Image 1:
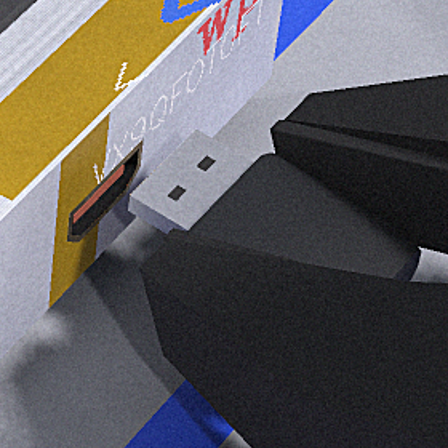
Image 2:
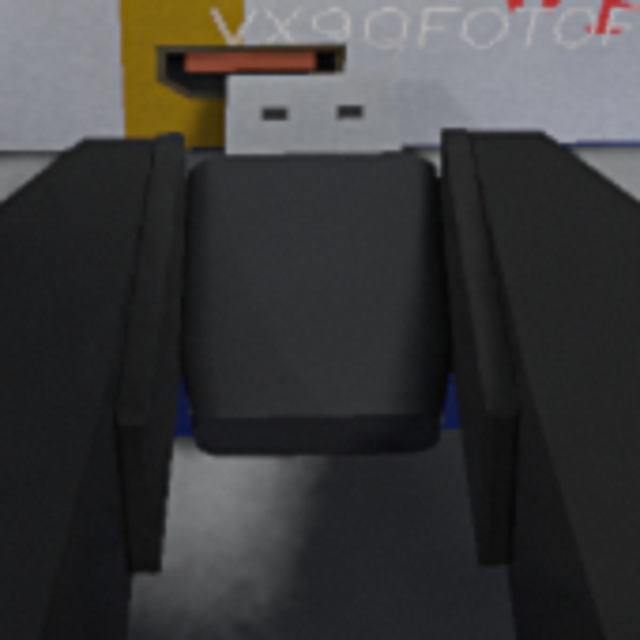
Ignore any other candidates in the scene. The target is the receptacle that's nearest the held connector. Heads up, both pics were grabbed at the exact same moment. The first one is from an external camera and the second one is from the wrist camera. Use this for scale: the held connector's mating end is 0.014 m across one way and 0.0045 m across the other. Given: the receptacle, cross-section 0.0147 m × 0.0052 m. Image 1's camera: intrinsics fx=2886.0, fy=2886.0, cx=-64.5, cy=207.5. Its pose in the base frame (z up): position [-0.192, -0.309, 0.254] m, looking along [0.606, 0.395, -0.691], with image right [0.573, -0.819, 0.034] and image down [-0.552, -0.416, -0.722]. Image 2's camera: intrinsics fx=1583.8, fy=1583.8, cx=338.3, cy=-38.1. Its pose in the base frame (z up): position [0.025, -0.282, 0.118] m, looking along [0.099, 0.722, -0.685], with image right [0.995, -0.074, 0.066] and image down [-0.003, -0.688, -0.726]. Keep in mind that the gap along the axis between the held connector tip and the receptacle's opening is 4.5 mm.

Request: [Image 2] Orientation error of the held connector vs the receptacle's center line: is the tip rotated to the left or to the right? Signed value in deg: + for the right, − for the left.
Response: 3
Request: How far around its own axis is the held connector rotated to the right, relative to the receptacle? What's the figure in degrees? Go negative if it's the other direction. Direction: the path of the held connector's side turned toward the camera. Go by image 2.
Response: -4
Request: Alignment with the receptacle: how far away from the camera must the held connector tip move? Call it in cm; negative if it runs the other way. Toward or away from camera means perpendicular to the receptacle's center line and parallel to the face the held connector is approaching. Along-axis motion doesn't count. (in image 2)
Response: 0.23
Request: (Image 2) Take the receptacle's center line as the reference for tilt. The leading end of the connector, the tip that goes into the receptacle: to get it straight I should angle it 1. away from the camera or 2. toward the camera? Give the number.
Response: 1
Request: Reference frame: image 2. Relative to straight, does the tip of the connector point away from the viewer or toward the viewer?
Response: toward
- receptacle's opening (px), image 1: (104, 196)
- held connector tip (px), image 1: (160, 173)
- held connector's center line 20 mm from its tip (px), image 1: (299, 255)
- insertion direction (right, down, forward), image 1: [-0.82, -0.42, 0.40]
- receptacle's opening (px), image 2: (250, 71)
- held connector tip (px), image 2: (311, 89)
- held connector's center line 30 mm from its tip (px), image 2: (317, 419)
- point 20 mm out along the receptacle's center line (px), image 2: (259, 260)
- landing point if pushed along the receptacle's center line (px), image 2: (308, 49)
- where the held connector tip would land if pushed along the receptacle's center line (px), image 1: (128, 157)
